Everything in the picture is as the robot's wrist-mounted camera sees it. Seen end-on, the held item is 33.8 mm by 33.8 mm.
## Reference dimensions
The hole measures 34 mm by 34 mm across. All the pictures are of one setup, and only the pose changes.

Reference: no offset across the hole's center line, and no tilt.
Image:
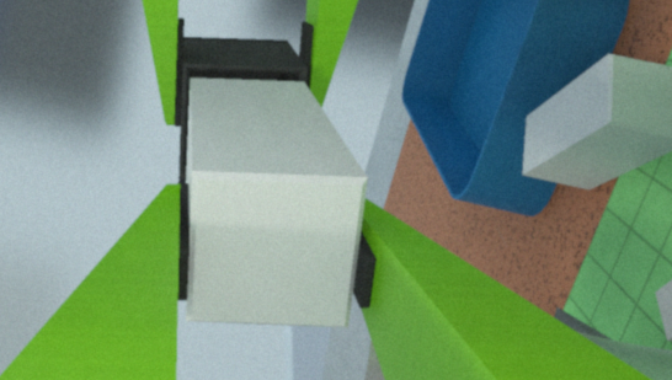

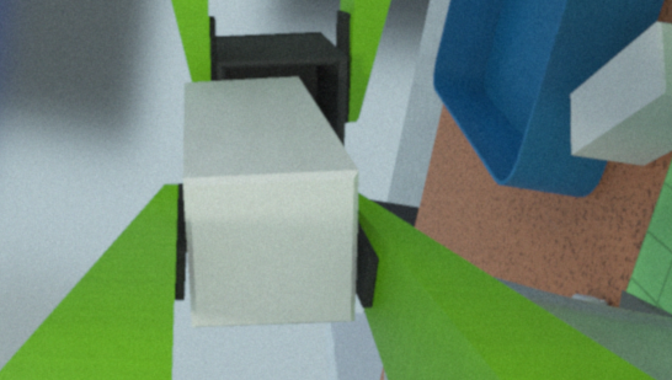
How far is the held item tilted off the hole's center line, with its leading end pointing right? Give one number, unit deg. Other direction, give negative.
0
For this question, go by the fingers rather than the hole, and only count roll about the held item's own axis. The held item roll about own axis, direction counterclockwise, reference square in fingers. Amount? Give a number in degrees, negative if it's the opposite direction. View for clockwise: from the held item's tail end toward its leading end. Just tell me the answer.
+5
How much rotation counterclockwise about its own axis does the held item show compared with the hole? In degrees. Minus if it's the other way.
+1
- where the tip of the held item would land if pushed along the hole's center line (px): (242, 131)
